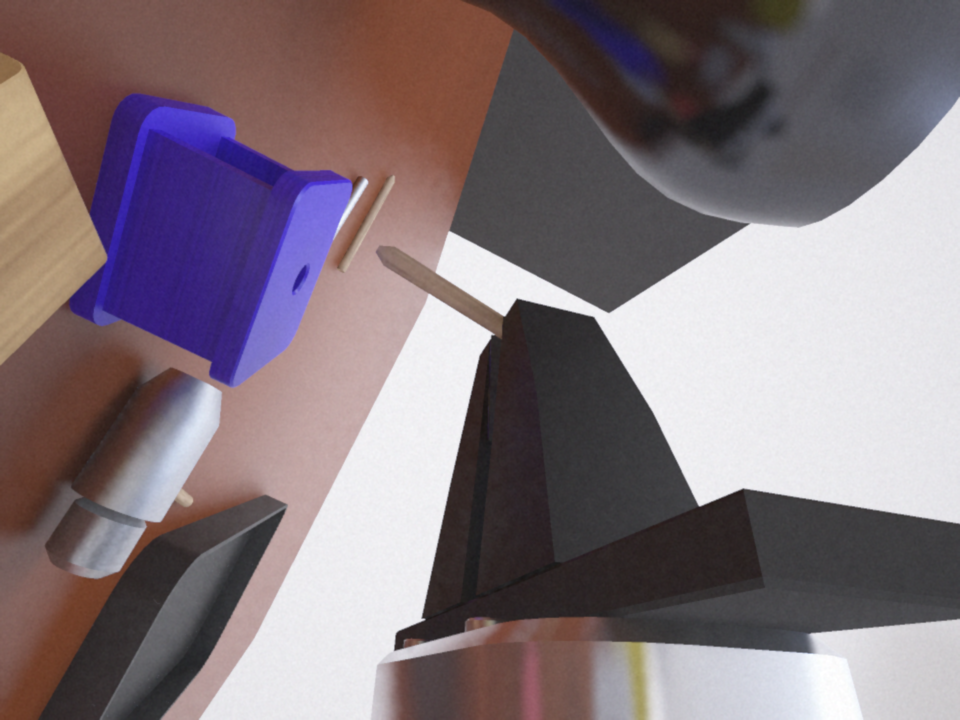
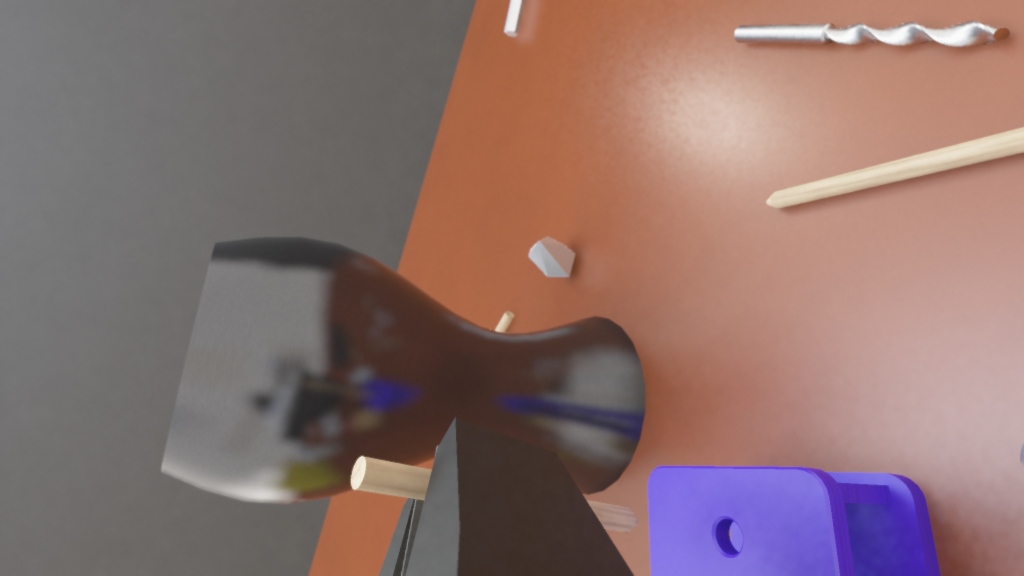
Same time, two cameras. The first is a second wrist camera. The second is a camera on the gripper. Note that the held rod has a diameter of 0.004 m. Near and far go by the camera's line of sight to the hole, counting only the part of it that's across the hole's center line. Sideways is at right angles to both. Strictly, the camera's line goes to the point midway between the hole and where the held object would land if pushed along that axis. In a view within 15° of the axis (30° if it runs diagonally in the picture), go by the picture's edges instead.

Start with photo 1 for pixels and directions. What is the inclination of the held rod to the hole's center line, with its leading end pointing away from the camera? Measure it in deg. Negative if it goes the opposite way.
-9

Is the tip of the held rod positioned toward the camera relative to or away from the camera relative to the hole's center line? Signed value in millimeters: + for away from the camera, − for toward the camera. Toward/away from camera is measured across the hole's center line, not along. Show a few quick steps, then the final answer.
Photo 1: leading end at (377, 248), hole at (301, 279)
Photo 2: leading end at (635, 521), hole at (727, 536)
Let g be the gap along the axis, d the offset away from photo 1's camera, and s the offset downward in photo 1
s ≈ -11.1 mm
In photo 1 it looks 9.2 mm out along the axis: 0.97 g + 0.25 d + 0.01 s = 9.2
In photo 2 it looks -2.7 mm across the axis (down is positive): -0.92 d + 0.4 s = -2.7
Solving: g = 10.1 mm, d = -1.9 mm
So: -1.9

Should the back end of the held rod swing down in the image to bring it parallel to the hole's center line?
No

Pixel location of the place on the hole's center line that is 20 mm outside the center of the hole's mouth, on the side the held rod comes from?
(400, 328)

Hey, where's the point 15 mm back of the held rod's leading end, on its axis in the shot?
(447, 292)

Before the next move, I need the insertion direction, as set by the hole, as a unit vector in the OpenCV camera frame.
[-0.89, -0.44, -0.09]

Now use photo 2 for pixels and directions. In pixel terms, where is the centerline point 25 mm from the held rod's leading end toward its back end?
(527, 502)

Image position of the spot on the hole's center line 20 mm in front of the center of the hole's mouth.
(637, 538)

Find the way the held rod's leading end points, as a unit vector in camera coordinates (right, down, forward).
[0.78, 0.34, 0.52]

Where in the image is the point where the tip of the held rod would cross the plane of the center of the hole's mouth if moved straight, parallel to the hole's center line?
(677, 521)

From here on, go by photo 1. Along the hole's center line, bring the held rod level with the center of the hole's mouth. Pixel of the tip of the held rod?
(325, 222)

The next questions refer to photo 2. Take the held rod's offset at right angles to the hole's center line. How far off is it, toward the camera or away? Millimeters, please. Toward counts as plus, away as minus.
-11.0 mm

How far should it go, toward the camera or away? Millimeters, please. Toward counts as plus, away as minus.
+11.0 mm

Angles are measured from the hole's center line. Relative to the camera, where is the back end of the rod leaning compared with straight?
Toward the camera

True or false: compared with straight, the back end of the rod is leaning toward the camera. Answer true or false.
true
